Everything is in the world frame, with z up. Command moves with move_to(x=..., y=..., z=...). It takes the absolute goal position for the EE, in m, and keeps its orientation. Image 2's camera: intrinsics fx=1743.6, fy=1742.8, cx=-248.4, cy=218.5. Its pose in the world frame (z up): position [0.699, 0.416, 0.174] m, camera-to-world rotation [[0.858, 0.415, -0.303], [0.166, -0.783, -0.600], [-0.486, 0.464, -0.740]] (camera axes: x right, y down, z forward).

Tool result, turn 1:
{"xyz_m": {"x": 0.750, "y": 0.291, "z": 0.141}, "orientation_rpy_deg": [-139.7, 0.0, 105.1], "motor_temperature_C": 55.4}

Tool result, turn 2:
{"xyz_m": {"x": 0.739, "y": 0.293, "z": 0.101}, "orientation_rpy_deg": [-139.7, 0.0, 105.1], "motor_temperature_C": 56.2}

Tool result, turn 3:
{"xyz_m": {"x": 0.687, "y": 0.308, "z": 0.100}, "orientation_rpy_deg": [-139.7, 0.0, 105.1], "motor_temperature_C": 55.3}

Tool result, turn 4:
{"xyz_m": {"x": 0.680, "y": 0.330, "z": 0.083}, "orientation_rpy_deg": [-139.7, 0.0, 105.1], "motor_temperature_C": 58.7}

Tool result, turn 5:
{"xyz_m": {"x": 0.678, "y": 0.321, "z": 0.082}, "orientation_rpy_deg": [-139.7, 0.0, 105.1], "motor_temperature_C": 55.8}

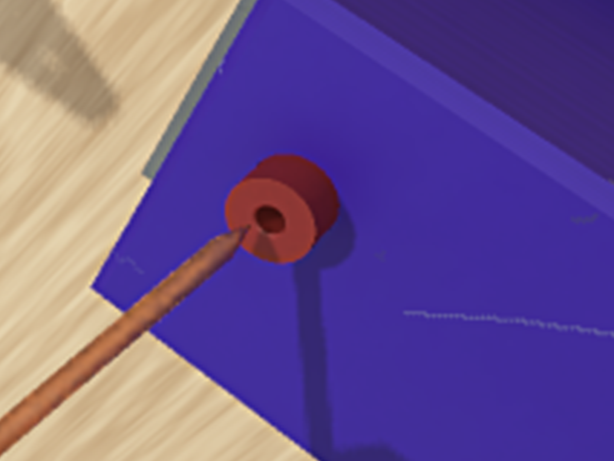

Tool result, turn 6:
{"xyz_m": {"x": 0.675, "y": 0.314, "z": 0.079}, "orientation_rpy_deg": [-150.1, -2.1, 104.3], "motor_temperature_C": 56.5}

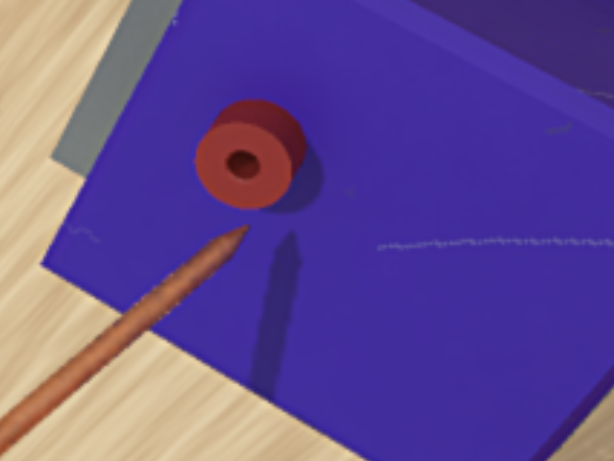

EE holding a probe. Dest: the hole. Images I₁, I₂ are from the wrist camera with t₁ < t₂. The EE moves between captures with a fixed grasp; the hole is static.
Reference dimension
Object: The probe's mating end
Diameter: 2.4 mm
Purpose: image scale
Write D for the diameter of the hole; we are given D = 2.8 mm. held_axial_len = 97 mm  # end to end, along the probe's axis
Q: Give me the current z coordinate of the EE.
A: 0.079
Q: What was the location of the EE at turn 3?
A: {"x": 0.687, "y": 0.308, "z": 0.100}
